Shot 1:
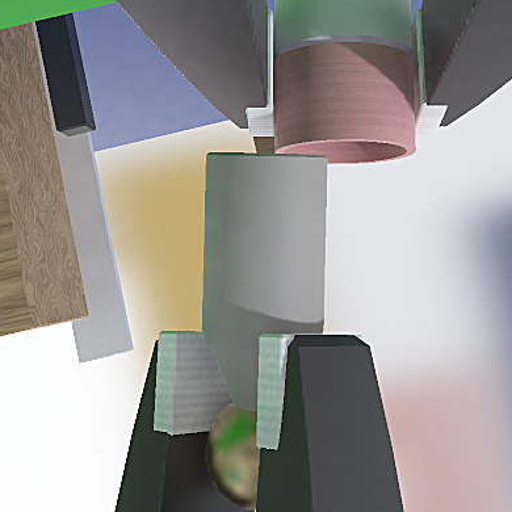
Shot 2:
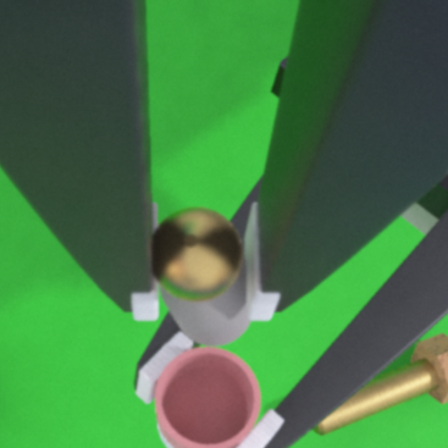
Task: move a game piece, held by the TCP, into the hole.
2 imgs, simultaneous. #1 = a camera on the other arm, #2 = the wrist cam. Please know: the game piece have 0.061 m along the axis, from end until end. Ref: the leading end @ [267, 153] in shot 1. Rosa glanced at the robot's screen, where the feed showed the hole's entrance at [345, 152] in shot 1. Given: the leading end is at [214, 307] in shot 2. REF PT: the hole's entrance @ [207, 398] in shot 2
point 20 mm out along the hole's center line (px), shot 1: [347, 254]
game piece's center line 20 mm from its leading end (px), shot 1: [264, 269]
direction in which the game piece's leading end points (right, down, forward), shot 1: [0.02, -1.00, 0.01]
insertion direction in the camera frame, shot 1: [-0.01, -0.98, 0.17]
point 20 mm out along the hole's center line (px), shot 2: [212, 382]
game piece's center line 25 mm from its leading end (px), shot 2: [206, 285]
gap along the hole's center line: 0.34 cm
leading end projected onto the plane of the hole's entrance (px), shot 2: [213, 311]
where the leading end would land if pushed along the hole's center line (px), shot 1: [267, 134]
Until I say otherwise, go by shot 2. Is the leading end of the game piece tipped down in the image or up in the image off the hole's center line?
up
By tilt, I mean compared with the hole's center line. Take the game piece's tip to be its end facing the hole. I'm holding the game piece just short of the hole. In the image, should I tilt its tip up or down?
Down
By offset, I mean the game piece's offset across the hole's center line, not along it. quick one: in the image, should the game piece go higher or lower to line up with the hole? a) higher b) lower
b
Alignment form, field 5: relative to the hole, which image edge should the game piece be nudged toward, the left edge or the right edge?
Left edge
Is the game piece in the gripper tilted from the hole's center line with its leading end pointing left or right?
right
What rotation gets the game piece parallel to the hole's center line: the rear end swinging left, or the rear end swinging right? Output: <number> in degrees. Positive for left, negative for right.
-7.6
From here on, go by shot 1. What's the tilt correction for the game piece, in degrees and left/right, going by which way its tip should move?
1.9° left
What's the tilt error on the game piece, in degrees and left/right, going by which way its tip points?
1.9° right
